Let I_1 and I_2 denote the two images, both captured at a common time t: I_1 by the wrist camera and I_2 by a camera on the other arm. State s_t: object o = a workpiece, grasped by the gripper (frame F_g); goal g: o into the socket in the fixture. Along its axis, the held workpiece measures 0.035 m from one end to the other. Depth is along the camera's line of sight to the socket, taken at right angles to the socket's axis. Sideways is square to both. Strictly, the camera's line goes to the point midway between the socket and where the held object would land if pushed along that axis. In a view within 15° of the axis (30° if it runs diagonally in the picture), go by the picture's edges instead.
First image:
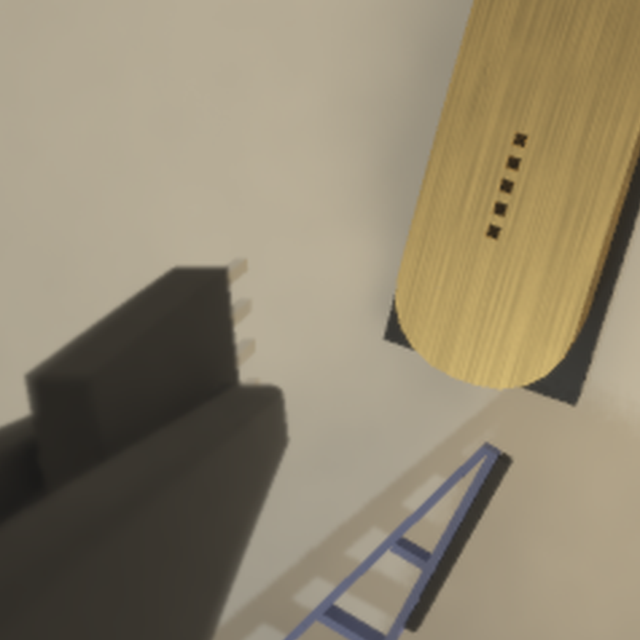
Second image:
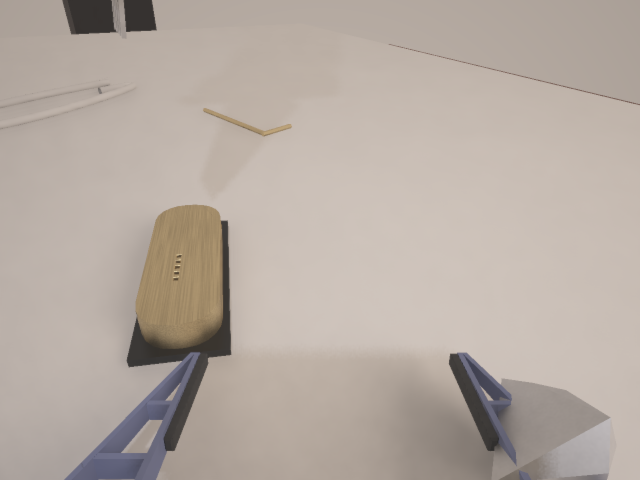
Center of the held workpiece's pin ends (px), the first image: (249, 344)
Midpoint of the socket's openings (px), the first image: (506, 186)
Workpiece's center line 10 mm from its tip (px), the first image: (210, 384)
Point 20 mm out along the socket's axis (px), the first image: (468, 213)
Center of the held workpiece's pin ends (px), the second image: (120, 33)
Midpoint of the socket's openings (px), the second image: (177, 266)
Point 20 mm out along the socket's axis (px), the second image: (168, 221)
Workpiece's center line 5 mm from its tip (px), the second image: (118, 12)
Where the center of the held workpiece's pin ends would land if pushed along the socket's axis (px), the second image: (168, 268)
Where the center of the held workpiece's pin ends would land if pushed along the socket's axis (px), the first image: (483, 182)

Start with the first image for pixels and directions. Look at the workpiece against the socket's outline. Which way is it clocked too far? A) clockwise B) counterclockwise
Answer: B

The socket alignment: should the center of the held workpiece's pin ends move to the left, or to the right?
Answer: Right

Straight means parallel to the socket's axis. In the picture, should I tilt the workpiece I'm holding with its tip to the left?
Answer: No

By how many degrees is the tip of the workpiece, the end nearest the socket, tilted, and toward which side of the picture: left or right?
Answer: 7° to the left
